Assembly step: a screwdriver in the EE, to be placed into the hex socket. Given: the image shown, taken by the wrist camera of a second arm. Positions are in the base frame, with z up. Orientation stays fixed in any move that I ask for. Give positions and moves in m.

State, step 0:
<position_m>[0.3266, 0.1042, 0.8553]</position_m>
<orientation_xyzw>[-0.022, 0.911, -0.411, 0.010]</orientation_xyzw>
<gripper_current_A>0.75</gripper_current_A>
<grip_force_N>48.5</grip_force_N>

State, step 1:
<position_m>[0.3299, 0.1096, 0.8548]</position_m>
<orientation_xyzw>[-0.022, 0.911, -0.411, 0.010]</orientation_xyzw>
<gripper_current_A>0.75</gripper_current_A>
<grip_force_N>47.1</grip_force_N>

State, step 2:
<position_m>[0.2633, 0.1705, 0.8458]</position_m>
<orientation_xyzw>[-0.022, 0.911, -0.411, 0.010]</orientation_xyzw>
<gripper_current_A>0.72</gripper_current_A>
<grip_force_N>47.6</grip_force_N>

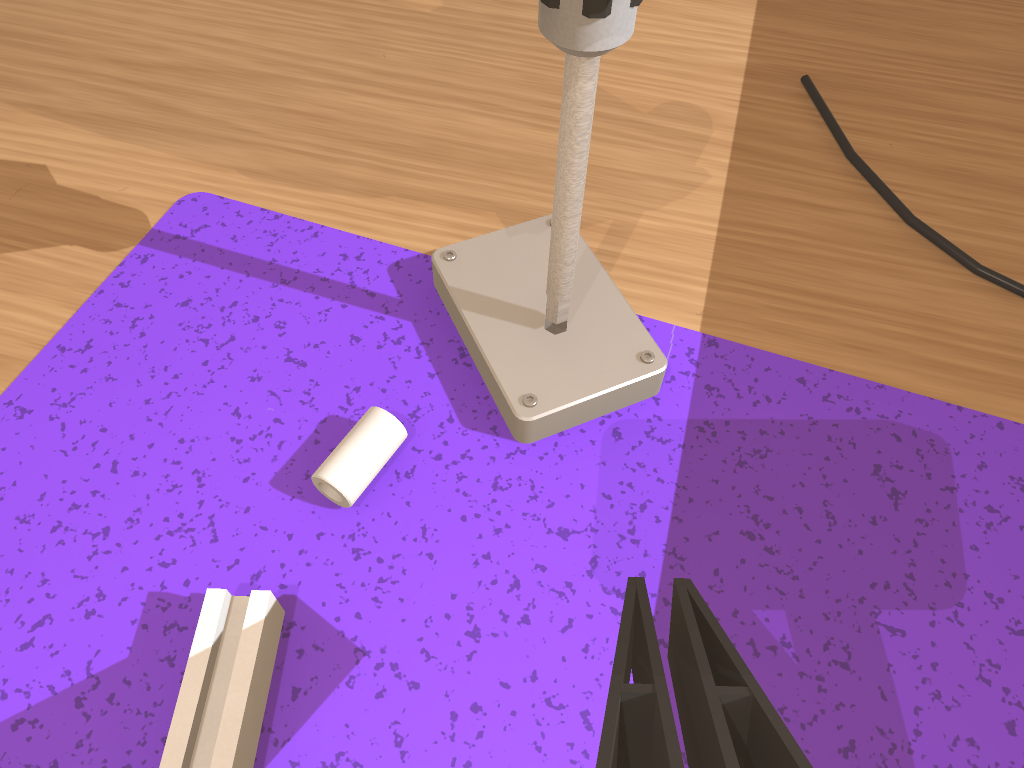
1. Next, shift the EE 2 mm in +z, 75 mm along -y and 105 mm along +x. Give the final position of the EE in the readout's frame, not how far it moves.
[0.3683, 0.0955, 0.8478]
